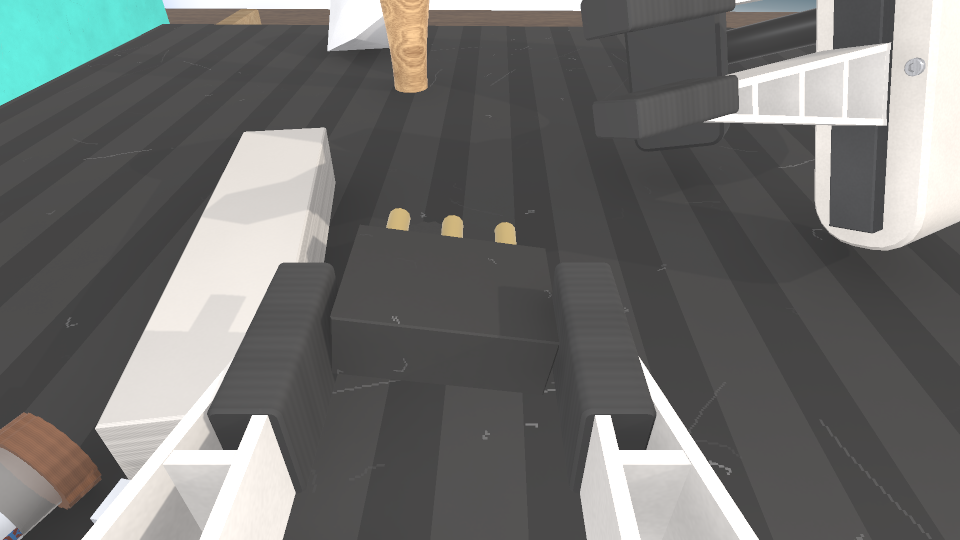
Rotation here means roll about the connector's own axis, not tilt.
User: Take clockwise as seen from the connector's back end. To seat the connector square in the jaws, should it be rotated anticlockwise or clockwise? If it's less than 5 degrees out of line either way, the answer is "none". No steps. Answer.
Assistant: Anticlockwise
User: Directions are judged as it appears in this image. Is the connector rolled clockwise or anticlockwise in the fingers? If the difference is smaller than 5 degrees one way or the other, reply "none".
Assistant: Clockwise
